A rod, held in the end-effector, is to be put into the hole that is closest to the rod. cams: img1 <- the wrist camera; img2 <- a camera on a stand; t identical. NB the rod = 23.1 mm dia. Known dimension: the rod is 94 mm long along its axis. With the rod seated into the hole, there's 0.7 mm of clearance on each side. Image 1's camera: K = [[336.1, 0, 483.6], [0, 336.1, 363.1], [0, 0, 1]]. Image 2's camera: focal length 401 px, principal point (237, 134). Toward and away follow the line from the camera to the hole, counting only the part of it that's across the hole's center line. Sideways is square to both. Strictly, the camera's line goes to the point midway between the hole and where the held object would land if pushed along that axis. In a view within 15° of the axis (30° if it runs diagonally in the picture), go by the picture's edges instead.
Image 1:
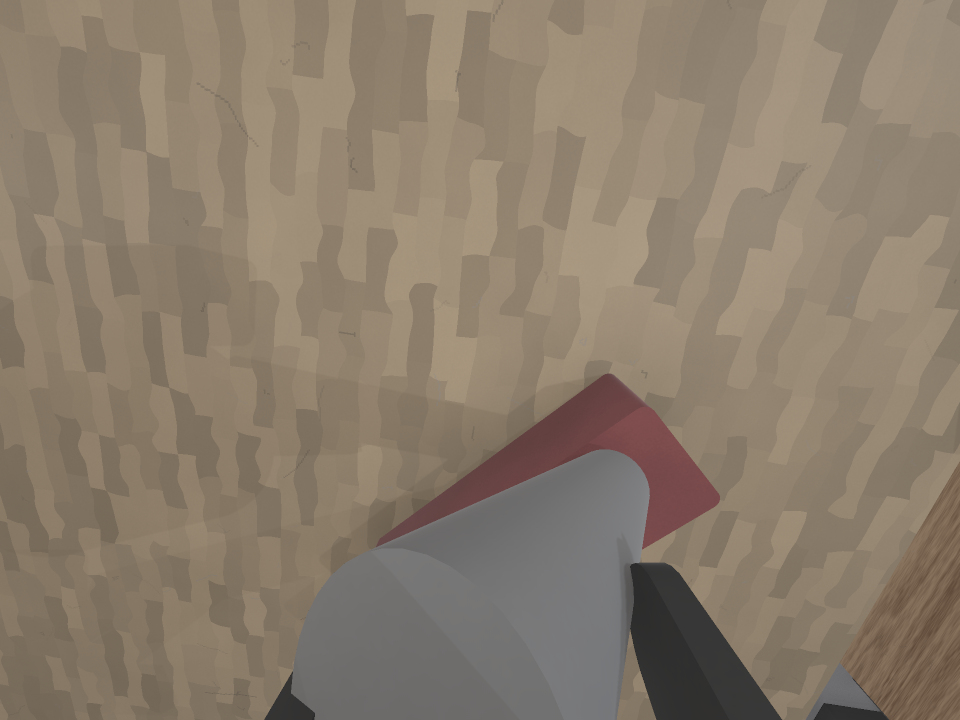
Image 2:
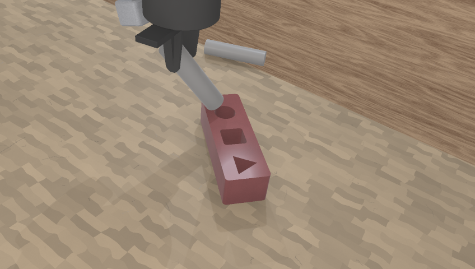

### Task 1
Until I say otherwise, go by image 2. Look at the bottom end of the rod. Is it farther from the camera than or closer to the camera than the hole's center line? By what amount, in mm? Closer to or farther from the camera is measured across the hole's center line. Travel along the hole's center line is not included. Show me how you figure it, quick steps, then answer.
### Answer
Image 2: tip at (214, 102), hole at (224, 112)
Image 1: tip at (608, 487), hole at (595, 508)
Let g be the gap along the axis, d the offset away from image 2's camera, and s the offset to the right in image 2
s ≈ -12.6 mm
In image 2 it looks 10.5 mm out along the axis: 0.8 g + 0.6 d + 0.01 s = 10.5
In image 1 it looks 6.1 mm across the axis (right is positive): 1.0 d + 0.04 s = 6.1
Solving: g = 8.3 mm, d = 6.6 mm
=> Farther, 6.6 mm
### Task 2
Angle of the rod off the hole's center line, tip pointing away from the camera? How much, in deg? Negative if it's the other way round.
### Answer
15
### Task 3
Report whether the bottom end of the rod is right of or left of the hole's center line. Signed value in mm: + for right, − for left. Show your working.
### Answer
Tip at (214, 102), hole at (224, 112)
Gap along the axis ≈ 8.4 mm
Pushed straight in, it lands at (214, 107)
Its miss has a component of 10.9 px left
Scale that way ≈ 0.86 px/mm
Offset = 10.9 / 0.86 = 12.7 mm
=> -12.7
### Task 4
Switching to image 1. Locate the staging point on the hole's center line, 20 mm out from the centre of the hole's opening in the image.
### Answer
(614, 555)
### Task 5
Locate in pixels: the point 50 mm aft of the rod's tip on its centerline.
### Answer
(569, 536)
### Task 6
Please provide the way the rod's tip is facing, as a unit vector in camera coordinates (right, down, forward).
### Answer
[0.46, 0.15, 0.88]
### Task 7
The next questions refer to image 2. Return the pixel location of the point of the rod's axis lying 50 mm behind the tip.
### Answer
(192, 74)
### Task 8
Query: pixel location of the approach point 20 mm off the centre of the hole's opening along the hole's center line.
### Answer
(226, 98)
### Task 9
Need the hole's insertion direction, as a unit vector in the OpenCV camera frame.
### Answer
[-0.10, 0.76, 0.64]
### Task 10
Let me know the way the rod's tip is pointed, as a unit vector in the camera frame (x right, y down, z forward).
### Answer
[0.44, 0.53, 0.72]
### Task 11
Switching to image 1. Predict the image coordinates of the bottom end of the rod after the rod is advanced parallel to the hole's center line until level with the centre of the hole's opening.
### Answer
(600, 472)
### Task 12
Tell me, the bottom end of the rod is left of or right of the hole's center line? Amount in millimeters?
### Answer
Right, 6.5 mm
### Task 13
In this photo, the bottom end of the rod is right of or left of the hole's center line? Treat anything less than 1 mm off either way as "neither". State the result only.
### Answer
Right
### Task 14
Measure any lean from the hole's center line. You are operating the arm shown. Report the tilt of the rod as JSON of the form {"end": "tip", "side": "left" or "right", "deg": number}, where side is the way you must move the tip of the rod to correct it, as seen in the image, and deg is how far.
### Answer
{"end": "tip", "side": "left", "deg": 13}
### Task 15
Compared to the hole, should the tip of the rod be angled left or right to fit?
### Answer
Left.
